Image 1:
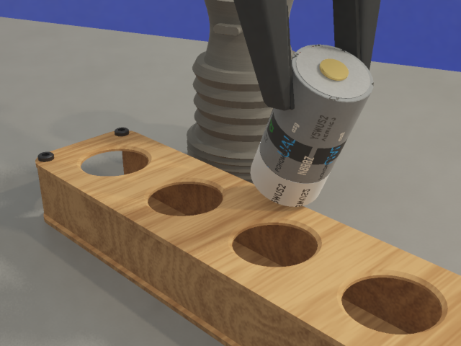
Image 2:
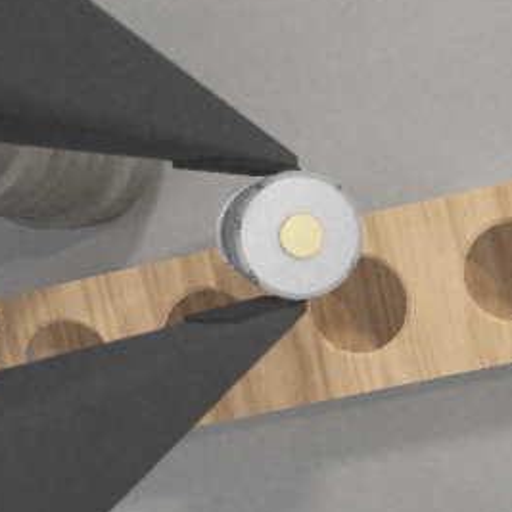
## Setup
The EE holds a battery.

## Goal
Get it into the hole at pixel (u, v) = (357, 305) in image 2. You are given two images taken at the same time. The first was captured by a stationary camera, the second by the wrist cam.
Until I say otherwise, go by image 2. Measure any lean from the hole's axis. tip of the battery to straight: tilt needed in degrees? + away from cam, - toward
-25°
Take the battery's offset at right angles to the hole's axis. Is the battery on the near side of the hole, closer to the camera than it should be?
No
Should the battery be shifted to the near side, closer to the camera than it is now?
Yes
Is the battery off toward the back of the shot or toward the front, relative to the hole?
Toward the back
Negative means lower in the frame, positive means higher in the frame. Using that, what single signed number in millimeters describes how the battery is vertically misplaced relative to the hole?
+26 mm
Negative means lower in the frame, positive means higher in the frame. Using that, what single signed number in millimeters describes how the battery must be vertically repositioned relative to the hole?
-26 mm
